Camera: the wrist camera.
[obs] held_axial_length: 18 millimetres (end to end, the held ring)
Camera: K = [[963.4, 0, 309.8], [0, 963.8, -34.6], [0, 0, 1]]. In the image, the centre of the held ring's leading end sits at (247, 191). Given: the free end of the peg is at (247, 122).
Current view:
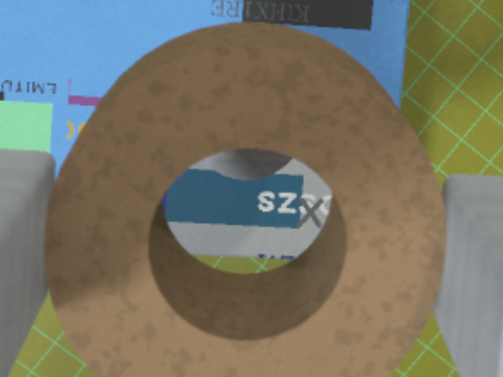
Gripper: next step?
It's lined up and straight, so slide it straight on.

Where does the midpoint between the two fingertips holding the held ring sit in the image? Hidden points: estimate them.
(247, 235)

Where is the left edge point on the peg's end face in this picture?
(188, 123)

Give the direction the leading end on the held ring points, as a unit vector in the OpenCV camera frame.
[-0.07, -0.09, 0.99]

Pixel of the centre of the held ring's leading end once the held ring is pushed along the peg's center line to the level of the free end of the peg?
(247, 127)
